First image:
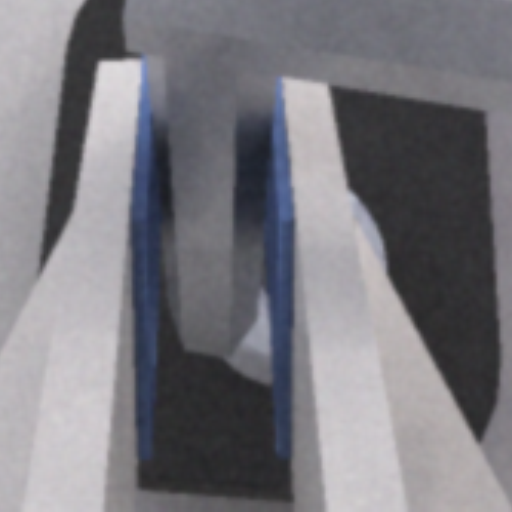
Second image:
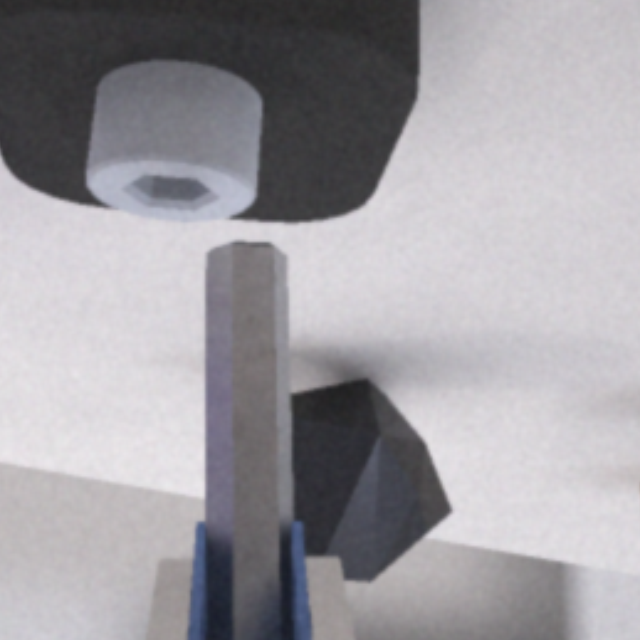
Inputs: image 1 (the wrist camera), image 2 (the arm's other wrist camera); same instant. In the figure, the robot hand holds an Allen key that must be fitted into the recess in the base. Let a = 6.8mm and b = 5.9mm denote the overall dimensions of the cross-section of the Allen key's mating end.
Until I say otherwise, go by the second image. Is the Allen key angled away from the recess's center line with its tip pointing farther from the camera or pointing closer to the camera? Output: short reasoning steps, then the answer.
If it were straight, the Allen key would be seen about 71° from end-on
It's seen about 75° from end-on
Its rear end leans 75 - 71 = 4° farther from the camera, so its tip points closer to the camera
Answer: closer
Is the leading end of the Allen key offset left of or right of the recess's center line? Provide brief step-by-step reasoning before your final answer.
Tip at (247, 250), recess at (170, 193)
Gap along the axis ≈ 6.5 mm
Pushed straight in, it lands at (252, 176)
Its miss has a component of 80.0 px right
Scale that way ≈ 11.56 px/mm
Offset = 80.0 / 11.56 = 6.9 mm
Answer: right
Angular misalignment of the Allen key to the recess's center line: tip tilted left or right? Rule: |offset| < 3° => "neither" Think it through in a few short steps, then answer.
Tip at (247, 250)
20 mm back along its center line: (249, 502)
If it were straight, that would be at (229, 500)
The difference has a component of 20.8 px right
At about 13.15 px/mm, that's 20.8 / 13.15 = 1.6 mm
Its rear end leans asin(1.6 / 20) = 5° that way, so its tip points left
Answer: left
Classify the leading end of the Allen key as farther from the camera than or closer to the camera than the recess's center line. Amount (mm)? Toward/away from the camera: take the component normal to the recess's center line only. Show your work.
The second image: tip at (247, 250), recess at (170, 193)
The first image: tip at (213, 312), recess at (295, 263)
Let g be the gap along the axis, d the offset away from the second image's camera, and s the offset to the right in the second image
s ≈ 6.9 mm
In the second image it looks 4.0 mm out along the axis: 0.93 g + 0.37 d - 0.01 s = 4.0
In the first image it looks -6.1 mm out along the axis: 0.25 g + 0.86 d - 0.44 s = -6.1
Solving: g = 6.6 mm, d = -5.5 mm
Answer: 5.5 mm closer
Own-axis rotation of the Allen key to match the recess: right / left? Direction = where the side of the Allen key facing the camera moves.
left
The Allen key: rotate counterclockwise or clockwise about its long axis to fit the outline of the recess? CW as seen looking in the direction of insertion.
counterclockwise
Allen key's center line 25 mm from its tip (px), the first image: (212, 201)
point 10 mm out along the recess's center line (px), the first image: (311, 232)
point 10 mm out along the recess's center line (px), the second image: (159, 301)
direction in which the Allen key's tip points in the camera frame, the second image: [-0.01, -0.95, 0.32]
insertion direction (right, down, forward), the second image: [0.07, -0.92, 0.38]
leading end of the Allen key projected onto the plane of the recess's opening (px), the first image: (206, 329)
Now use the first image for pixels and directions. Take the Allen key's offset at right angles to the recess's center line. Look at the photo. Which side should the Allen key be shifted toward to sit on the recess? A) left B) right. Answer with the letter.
B
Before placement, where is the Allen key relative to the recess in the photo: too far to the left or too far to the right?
It's too far to the left.
